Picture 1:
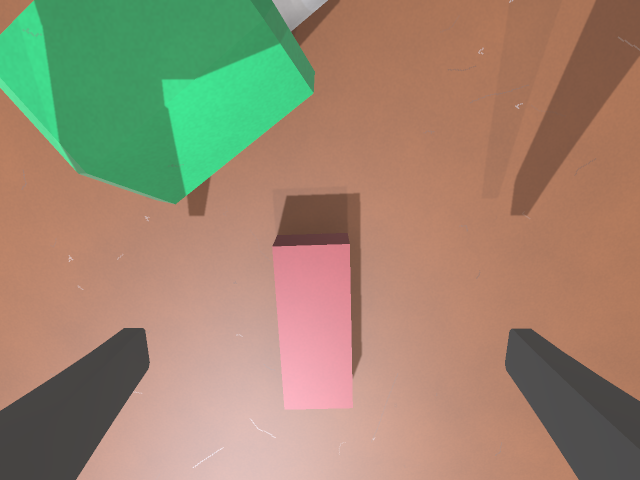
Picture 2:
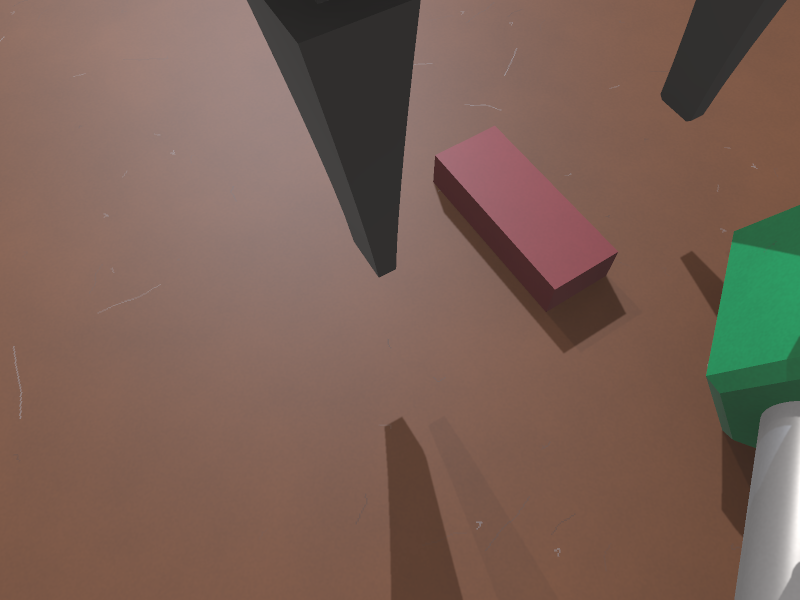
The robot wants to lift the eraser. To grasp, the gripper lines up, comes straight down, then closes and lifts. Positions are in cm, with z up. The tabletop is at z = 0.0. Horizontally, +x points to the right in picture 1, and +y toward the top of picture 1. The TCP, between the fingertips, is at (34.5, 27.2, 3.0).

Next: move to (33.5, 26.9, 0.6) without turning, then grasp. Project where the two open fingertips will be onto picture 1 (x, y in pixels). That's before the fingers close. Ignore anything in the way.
(151, 313) and (439, 313)

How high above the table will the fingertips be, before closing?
0.6 cm

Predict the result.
It's held firmly, and lifts cleanly.
